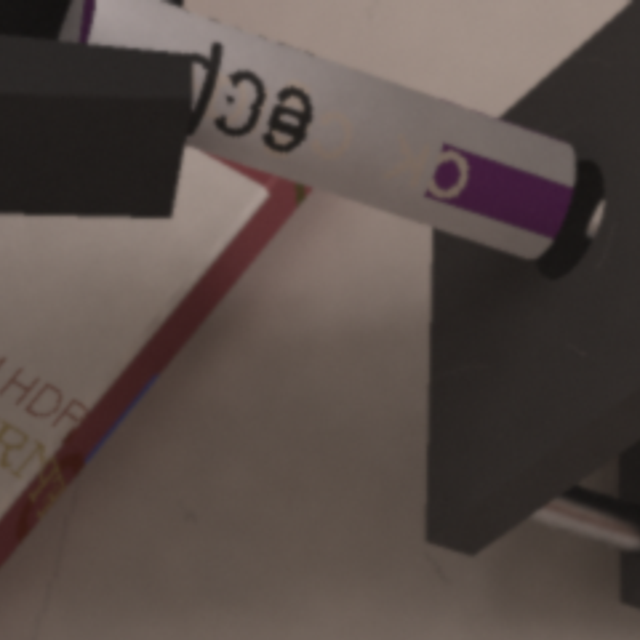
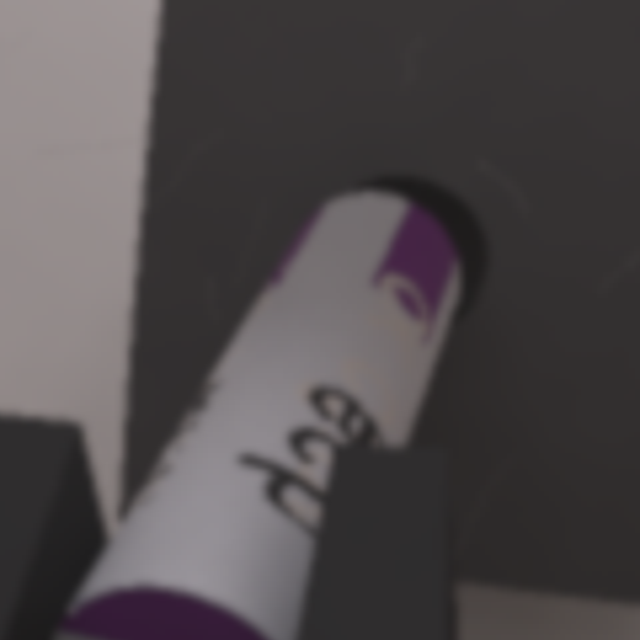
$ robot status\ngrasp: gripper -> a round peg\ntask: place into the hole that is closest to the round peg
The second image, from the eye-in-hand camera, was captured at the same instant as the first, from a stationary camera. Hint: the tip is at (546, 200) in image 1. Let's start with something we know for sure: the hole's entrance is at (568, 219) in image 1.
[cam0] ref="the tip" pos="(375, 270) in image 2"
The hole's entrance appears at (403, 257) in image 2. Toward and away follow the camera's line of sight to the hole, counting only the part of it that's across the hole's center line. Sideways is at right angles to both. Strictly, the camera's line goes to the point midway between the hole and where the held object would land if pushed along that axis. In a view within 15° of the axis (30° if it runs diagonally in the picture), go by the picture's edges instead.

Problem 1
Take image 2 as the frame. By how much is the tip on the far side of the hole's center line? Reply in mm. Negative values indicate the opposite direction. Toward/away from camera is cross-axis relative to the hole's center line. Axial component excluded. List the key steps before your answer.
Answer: Image 2: tip at (375, 270), hole at (403, 257)
Image 1: tip at (546, 200), hole at (568, 219)
Let g be the gap along the axis, d the offset away from image 2's camera, and s the offset to the right in image 2
s ≈ -1.4 mm
In image 2 it looks 1.6 mm out along the axis: 0.32 g + 0.95 d + 0.02 s = 1.6
In image 1 it looks 2.6 mm out along the axis: 0.88 g + 0.43 d - 0.18 s = 2.6
Solving: g = 2.2 mm, d = 1.0 mm
Final answer: 1.0
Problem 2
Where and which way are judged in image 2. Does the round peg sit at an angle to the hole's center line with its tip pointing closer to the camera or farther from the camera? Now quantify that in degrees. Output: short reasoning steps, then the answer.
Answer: If it were straight, the round peg would be seen about 19° from end-on
It's seen about 26° from end-on
Its rear end leans 26 - 19 = 7° farther from the camera, so its tip points closer to the camera
Final answer: Closer, 7°
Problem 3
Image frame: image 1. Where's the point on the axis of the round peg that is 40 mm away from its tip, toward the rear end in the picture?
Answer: (158, 68)
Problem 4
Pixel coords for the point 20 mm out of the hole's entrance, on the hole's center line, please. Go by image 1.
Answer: (391, 151)
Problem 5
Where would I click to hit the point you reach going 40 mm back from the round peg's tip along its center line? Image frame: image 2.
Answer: (223, 592)
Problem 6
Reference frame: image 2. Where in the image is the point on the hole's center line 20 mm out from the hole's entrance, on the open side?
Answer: (363, 356)
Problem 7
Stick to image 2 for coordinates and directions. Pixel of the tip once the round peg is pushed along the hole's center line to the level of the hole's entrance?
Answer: (380, 261)
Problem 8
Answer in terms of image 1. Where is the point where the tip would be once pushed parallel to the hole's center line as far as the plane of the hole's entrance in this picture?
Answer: (565, 208)
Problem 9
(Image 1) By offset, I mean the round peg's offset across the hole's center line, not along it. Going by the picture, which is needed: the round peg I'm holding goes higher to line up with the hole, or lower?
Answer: lower
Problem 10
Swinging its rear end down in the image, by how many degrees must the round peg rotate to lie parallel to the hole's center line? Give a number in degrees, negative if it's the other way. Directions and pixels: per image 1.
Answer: -2
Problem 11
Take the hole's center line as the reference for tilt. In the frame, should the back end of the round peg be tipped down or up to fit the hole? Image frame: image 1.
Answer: up
